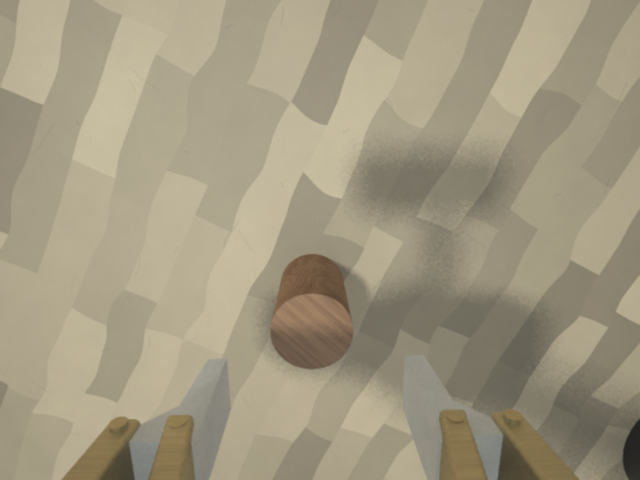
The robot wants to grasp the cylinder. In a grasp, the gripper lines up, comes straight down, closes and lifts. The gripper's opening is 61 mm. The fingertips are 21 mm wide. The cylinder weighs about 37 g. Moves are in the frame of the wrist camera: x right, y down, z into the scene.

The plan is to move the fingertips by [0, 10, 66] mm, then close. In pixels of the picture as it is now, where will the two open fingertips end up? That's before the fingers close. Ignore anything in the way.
[258, 357] and [376, 355]

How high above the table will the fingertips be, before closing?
35 mm

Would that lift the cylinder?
No.

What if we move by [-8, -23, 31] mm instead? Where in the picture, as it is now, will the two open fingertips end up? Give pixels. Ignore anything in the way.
[226, 303] and [369, 301]

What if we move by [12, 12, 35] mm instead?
[274, 382] and [413, 379]

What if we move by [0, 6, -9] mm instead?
[222, 413] and [409, 410]

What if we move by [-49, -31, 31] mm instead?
[131, 286] and [274, 284]
